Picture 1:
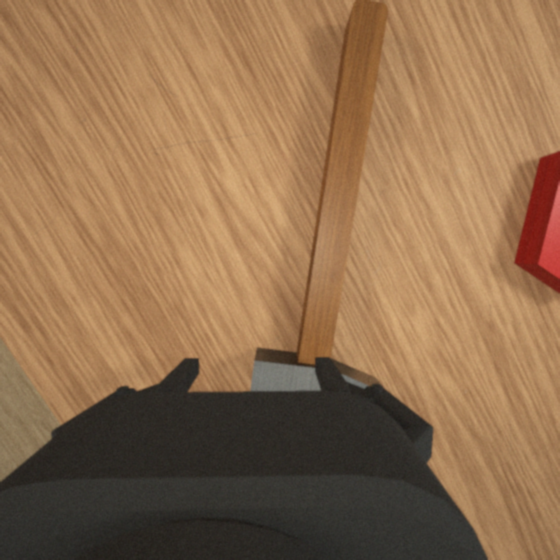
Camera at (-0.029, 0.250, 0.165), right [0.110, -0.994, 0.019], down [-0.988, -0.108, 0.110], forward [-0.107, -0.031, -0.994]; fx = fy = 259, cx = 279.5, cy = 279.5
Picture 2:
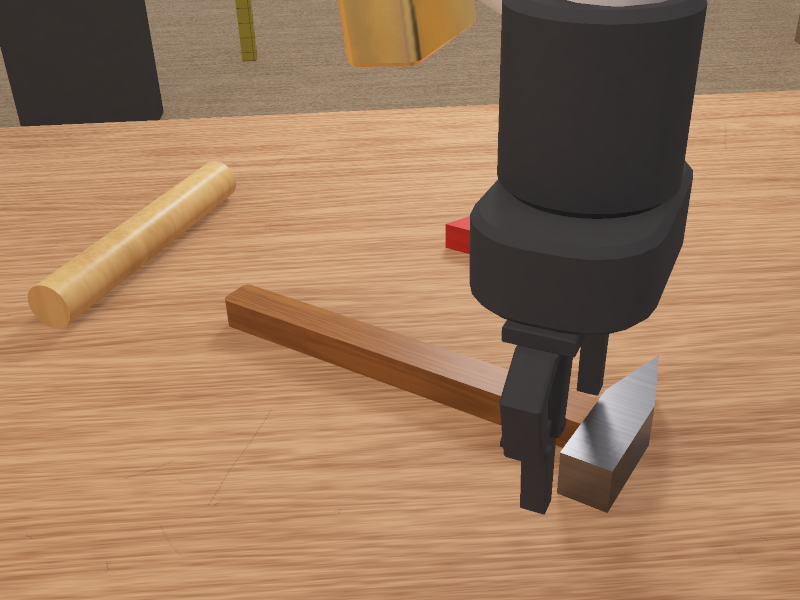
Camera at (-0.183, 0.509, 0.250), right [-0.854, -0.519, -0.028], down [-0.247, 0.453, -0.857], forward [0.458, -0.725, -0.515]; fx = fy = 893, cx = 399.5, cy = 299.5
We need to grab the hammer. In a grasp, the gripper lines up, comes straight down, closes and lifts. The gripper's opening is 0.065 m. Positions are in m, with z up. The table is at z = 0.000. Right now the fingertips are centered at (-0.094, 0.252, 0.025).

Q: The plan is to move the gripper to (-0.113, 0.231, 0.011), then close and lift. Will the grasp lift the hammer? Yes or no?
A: No
